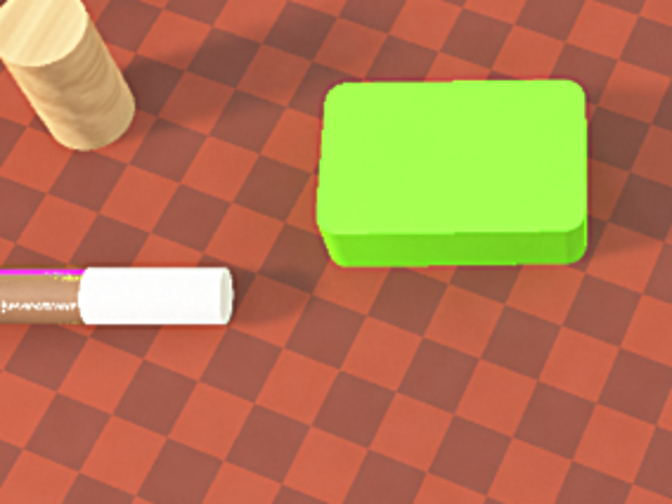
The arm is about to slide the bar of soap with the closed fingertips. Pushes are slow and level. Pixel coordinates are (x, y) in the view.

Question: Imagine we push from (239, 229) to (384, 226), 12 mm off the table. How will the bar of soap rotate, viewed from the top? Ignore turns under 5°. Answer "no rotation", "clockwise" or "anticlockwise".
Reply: anticlockwise
